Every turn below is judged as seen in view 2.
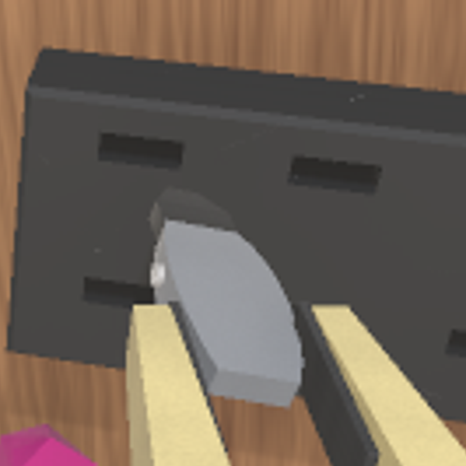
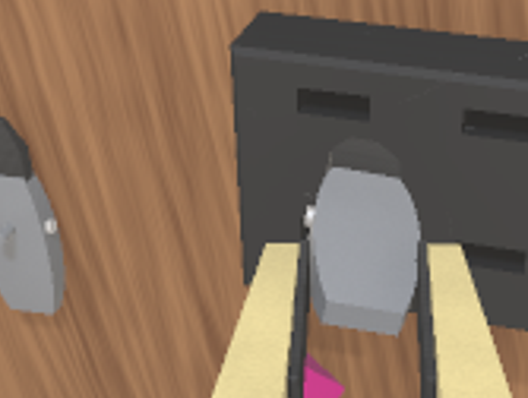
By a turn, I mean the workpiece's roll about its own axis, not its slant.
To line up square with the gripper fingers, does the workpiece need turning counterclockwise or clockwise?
counterclockwise

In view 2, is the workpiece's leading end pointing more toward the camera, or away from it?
away
